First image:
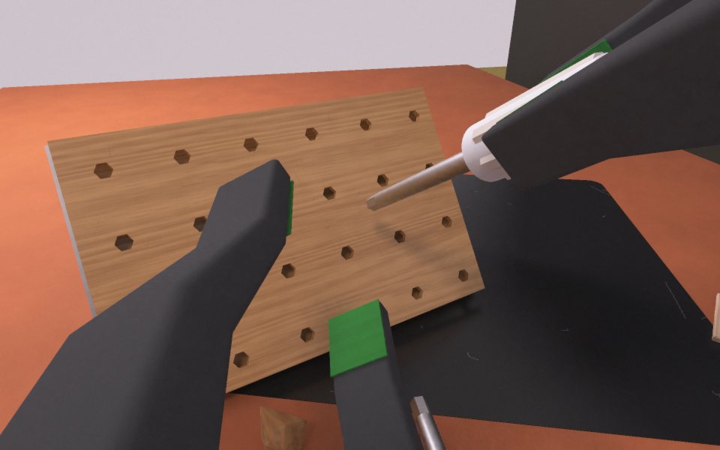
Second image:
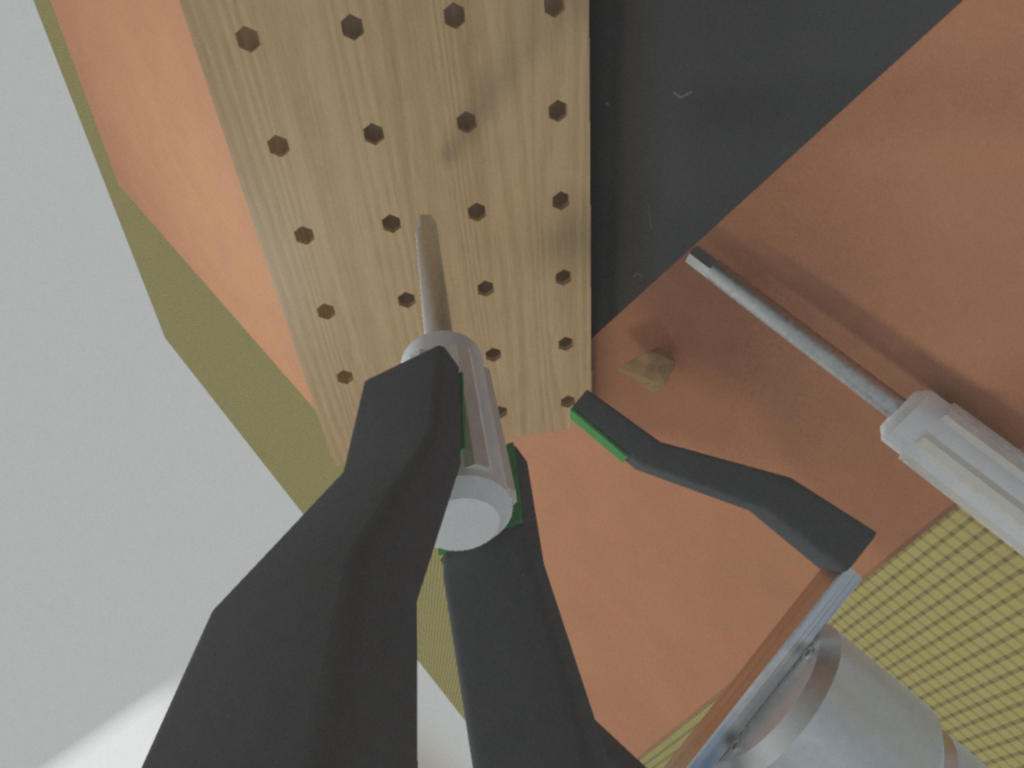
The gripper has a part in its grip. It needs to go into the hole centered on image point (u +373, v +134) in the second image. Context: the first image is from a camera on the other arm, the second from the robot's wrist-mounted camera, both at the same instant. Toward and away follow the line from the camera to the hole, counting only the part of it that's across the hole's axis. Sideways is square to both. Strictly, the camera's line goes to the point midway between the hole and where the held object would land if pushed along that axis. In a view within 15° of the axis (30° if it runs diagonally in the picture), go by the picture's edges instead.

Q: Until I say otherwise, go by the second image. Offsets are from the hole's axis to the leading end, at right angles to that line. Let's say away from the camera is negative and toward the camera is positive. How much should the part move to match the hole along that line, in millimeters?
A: +23.3 mm
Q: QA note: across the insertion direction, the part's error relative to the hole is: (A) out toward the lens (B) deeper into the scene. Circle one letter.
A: B
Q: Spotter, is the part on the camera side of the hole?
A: No
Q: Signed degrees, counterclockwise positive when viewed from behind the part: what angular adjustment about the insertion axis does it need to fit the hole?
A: -22.9
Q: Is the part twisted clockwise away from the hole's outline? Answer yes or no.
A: No
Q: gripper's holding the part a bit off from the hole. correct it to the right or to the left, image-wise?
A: to the left
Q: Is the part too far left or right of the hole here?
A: right
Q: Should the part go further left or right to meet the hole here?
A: left
